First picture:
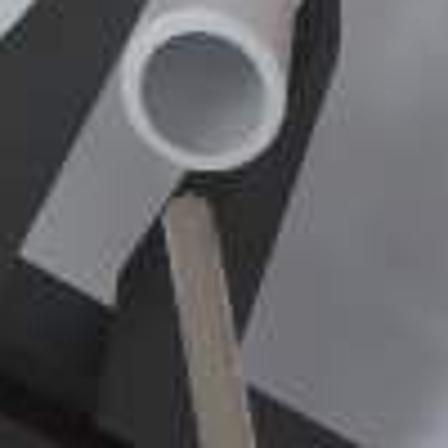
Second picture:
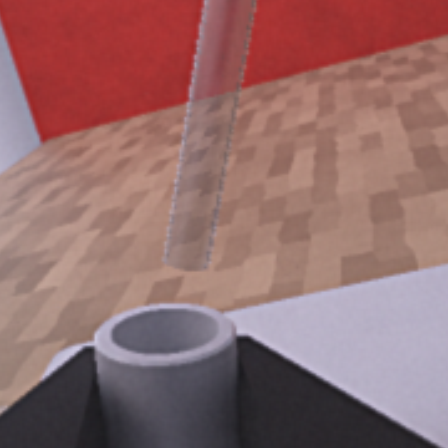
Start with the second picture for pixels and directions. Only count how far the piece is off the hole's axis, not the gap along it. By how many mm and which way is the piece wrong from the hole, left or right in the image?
3.0 mm right

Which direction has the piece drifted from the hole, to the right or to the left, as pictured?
It has drifted to the right.

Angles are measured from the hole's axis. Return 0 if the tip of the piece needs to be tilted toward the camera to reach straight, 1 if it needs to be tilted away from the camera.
1

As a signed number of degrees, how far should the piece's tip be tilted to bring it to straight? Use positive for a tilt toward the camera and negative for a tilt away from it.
-3°

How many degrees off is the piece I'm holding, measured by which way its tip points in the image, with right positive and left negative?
-13°

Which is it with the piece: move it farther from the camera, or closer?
Move it farther from the camera, 6.3 mm.

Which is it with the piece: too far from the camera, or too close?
Too close to the camera, 6.3 mm.

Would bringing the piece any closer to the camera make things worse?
Yes
